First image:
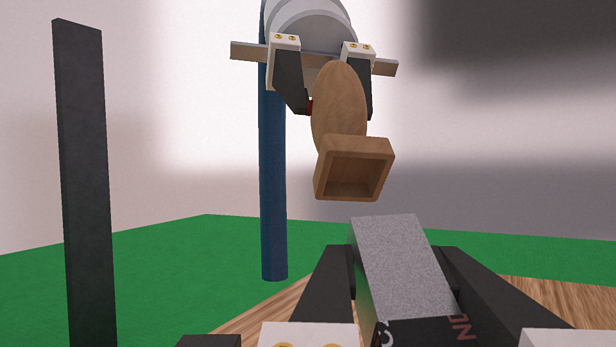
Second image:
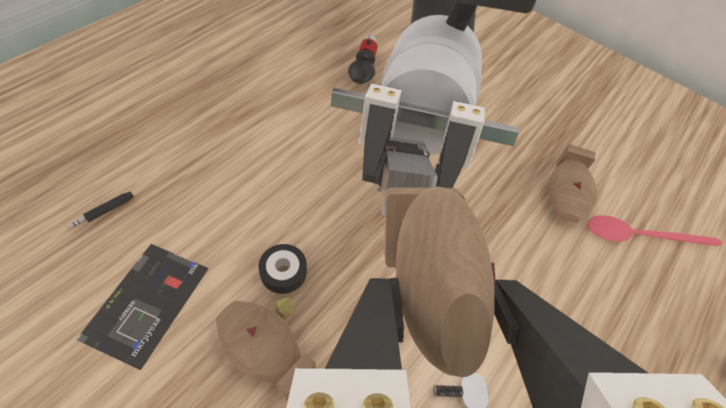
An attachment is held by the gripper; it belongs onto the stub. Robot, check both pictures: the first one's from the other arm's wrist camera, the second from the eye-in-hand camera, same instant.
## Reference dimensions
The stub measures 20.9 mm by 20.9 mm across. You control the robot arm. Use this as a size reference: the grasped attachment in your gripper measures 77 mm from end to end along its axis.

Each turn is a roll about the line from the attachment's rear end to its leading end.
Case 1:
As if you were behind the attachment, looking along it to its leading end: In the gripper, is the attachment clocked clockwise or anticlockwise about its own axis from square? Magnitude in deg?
0°
